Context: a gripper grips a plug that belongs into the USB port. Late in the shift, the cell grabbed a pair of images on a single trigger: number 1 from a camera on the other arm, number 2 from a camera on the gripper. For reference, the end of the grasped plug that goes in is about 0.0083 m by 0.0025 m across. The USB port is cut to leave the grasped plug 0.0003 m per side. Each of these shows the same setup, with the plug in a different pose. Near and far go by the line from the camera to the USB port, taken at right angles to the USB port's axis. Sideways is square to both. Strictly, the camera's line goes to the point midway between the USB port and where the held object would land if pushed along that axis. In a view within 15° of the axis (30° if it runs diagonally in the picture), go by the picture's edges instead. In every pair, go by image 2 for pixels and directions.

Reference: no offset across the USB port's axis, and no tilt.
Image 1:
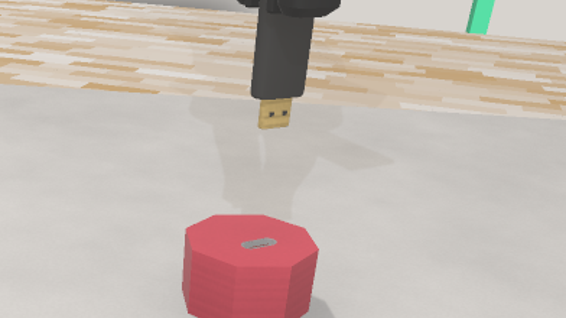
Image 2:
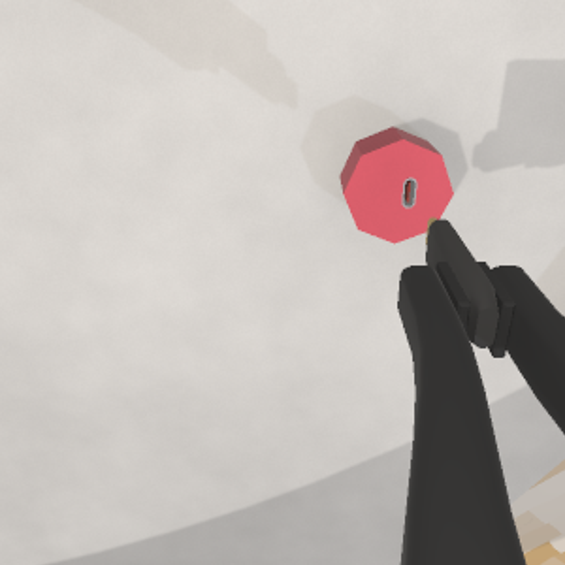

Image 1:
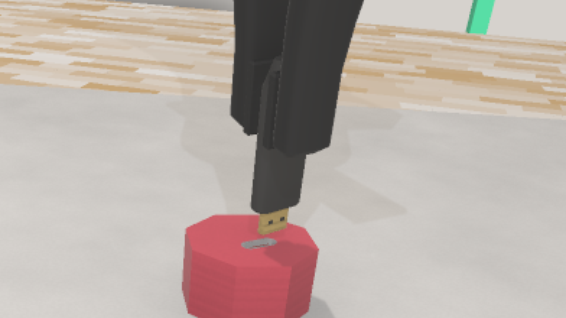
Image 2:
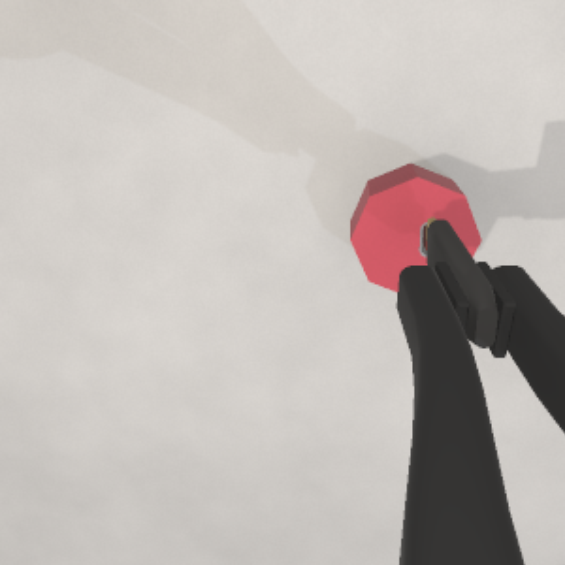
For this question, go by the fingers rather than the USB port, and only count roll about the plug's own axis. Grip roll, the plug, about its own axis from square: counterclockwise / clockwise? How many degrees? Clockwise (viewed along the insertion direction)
3° counterclockwise
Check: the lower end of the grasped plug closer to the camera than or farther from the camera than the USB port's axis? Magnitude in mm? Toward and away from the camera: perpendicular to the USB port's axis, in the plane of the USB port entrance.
3 mm closer
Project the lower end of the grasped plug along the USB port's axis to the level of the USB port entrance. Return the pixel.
(429, 227)
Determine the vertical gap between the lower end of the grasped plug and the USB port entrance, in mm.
3
